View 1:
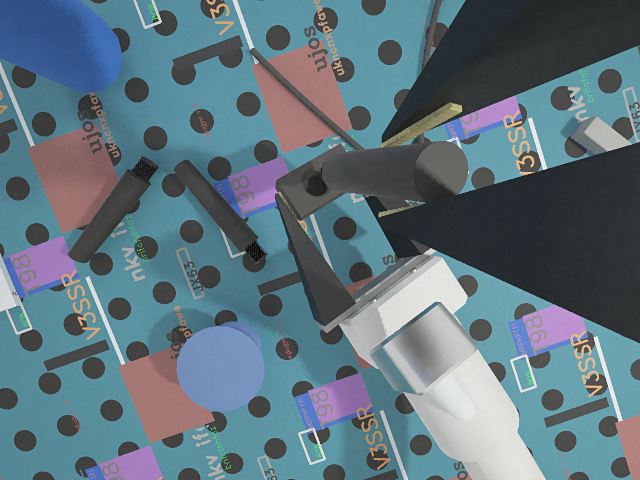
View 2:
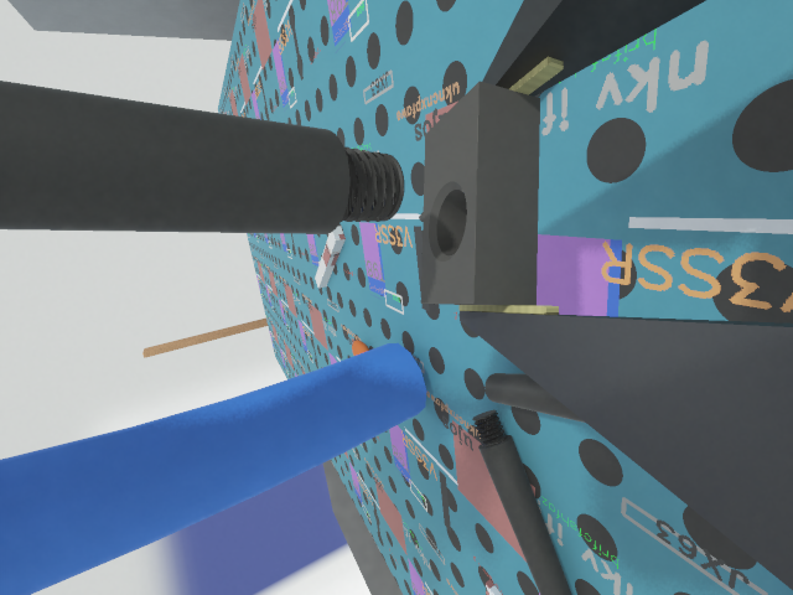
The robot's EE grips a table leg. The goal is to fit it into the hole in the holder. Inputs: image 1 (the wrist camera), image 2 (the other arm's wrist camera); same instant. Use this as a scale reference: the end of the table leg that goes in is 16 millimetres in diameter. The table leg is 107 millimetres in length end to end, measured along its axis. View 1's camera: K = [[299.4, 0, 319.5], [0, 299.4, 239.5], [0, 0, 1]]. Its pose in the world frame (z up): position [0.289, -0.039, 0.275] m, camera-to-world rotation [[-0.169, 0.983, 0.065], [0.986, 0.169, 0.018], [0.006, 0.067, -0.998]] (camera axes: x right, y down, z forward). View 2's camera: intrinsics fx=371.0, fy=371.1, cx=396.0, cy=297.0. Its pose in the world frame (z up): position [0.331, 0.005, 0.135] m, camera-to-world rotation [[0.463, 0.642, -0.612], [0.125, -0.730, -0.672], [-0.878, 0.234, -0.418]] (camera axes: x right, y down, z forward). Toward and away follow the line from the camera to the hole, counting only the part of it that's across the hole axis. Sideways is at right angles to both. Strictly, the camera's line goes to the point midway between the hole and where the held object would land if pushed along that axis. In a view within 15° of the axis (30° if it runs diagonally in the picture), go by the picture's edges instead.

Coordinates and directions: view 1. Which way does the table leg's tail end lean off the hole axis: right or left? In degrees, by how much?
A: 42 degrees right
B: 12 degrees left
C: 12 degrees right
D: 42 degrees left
C
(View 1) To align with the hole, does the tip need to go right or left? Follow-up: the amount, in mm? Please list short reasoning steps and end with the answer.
Tip at [332, 172], hole at [316, 182]
Gap along the axis ≈ 18.4 mm
Pushed straight in, it lands at [326, 182]
Its miss has a component of 8.2 px right
Scale that way ≈ 1.53 px/mm
Offset = 8.2 / 1.53 = 5.4 mm
Answer: left, 5.4 mm
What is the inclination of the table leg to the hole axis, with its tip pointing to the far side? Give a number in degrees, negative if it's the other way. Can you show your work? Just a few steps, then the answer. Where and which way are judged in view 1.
Tip at [332, 172]
50 mm back along its center line: [362, 172]
If it were straight, that would be at [359, 130]
The difference has a component of 29.7 px to the near side
At about 2.07 px/mm, that's 29.7 / 2.07 = 14.3 mm
Its tail end leans asin(14.3 / 50) = 17° that way, so its tip points to the far side
Answer: 17
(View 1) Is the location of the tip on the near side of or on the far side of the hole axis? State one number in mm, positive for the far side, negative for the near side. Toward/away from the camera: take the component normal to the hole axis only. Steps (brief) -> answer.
View 1: tip at [332, 172], hole at [316, 182]
View 2: tip at [384, 188], hole at [445, 222]
Let g be the gap along the axis, d the offset away from view 1's camera, and s the offset to the right in view 1
s ≈ 5.3 mm
In view 1 it looks 9.9 mm out along the axis: 0.37 g + 0.93 d - 0.03 s = 9.9
In view 2 it looks 15.6 mm out along the axis: 0.89 g + 0.3 d - 0.34 s = 15.6
Solving: g = 18.4 mm, d = 3.5 mm
Answer: 3.5
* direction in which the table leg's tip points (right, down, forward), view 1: [-0.22, -0.22, 0.95]
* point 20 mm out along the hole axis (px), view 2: [373, 213]
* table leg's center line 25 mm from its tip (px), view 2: [284, 180]
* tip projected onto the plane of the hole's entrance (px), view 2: [452, 198]
